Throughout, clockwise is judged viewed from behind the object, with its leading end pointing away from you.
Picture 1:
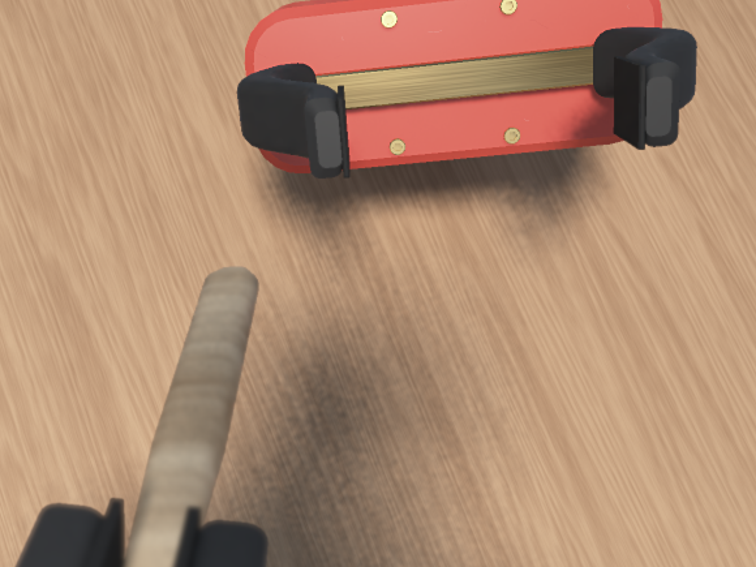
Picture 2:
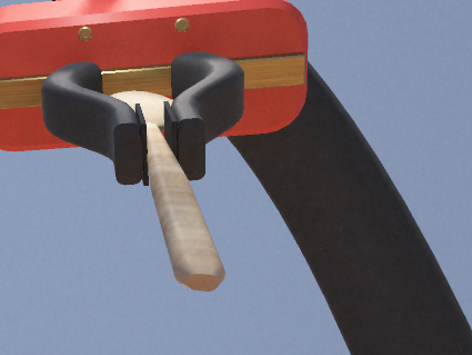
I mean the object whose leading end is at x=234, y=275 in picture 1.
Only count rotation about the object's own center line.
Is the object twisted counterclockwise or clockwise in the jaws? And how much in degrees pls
9 deg counterclockwise
